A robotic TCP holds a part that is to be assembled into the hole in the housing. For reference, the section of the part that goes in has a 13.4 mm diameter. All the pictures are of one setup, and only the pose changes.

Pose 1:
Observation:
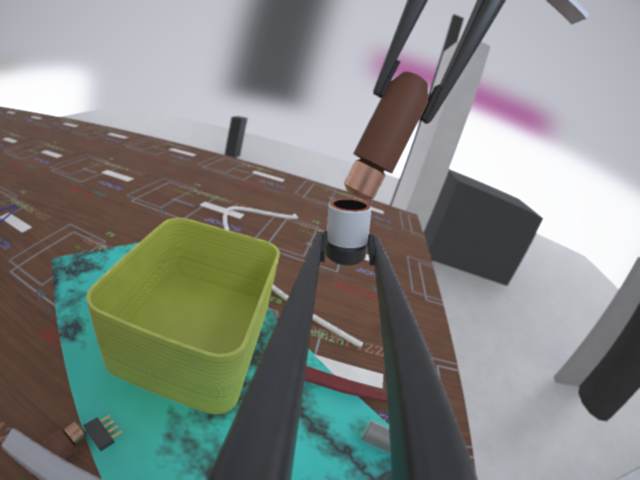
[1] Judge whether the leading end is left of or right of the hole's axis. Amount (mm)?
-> Right, 2.3 mm
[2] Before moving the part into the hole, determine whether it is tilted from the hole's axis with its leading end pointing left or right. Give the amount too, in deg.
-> Left, 22 deg
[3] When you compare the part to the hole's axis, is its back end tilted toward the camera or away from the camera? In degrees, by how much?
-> Away, 14 deg
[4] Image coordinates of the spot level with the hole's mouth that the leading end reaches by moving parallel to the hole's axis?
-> x=355, y=205
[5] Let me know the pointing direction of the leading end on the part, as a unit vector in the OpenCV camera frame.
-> [-0.44, 0.87, 0.21]

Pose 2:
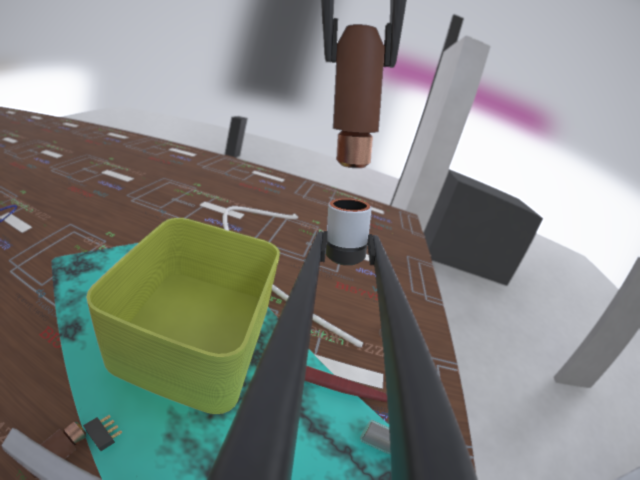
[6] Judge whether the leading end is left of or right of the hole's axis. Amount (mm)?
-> 0.0 mm
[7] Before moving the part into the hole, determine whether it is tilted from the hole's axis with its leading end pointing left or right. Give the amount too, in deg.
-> 0 deg
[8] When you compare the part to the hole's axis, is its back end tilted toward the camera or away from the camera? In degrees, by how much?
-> 0 deg
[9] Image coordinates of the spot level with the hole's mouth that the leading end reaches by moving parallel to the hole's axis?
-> x=350, y=204
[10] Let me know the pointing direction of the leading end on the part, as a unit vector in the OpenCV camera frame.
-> [-0.04, 0.90, 0.42]

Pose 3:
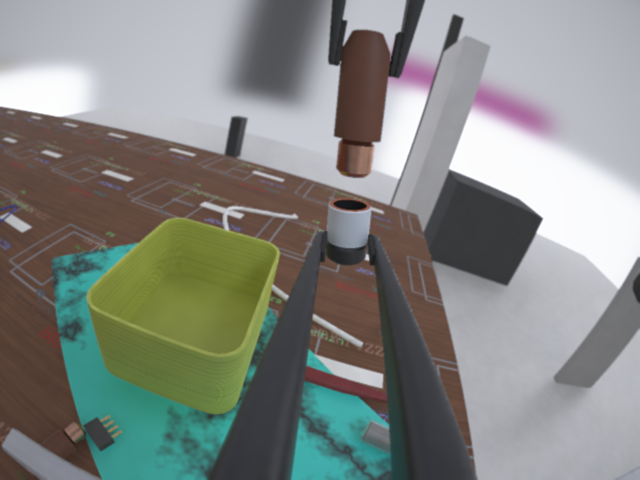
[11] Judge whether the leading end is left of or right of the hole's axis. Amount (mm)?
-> Right, 0.3 mm
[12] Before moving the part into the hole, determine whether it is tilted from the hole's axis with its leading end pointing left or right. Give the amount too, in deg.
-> Left, 2 deg
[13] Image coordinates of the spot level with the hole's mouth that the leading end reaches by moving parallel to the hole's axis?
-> x=350, y=207
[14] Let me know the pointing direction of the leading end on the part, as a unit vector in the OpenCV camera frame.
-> [-0.08, 0.90, 0.42]

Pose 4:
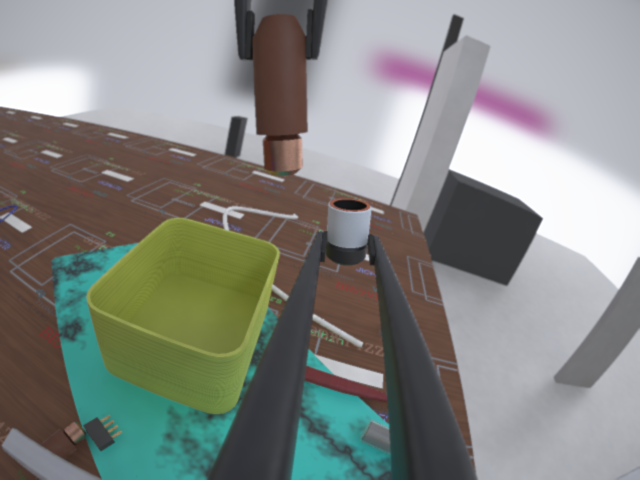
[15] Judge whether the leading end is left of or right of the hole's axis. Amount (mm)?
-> Left, 25.1 mm
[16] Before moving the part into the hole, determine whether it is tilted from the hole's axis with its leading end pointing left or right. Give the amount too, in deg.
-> Right, 3 deg
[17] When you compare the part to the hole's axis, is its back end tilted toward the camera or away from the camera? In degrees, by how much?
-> 0 deg
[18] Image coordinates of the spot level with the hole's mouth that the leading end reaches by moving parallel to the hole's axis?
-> x=283, y=213
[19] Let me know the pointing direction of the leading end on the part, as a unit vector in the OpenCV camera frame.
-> [0.01, 0.91, 0.42]
